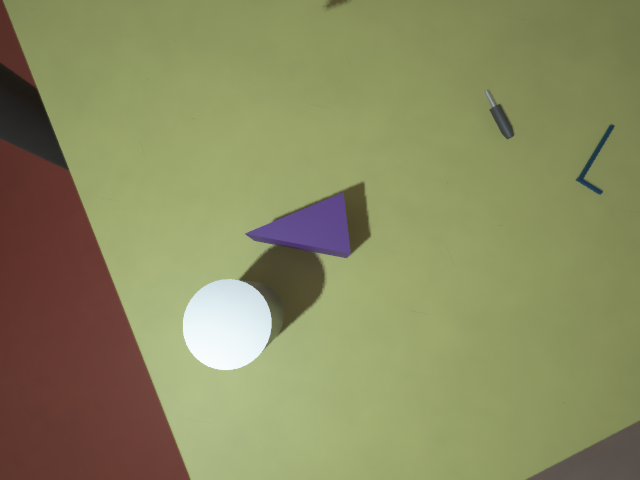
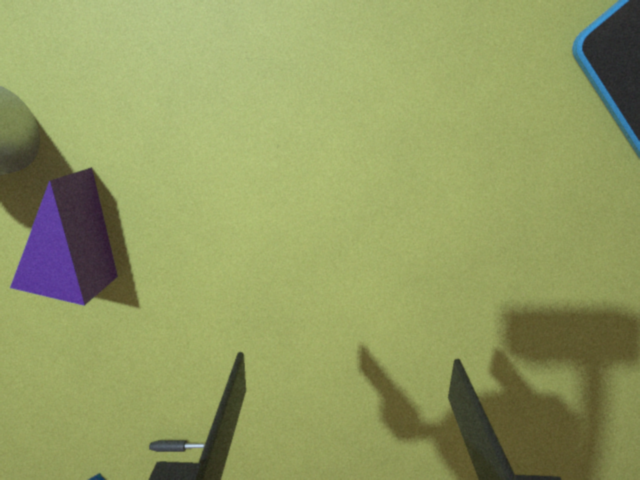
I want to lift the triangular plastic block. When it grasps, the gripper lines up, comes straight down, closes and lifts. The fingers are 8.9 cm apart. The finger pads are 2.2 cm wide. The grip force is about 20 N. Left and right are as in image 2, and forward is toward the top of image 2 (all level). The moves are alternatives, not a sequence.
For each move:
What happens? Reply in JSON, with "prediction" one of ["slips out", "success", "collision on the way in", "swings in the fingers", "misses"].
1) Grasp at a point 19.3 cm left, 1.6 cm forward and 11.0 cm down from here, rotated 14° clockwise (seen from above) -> {"prediction": "success"}
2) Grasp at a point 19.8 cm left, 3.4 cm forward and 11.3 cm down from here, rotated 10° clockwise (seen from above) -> {"prediction": "success"}
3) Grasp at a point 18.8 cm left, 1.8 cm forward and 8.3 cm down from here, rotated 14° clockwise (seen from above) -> {"prediction": "misses"}
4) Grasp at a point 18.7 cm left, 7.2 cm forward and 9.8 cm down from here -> {"prediction": "collision on the way in"}
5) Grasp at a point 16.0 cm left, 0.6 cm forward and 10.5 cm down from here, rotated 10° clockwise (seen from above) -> {"prediction": "collision on the way in"}
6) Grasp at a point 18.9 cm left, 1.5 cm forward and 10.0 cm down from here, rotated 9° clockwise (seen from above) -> {"prediction": "success"}
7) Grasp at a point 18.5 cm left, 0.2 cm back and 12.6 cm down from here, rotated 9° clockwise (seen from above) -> {"prediction": "success"}
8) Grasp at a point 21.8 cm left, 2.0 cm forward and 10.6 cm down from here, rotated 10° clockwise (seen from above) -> {"prediction": "collision on the way in"}
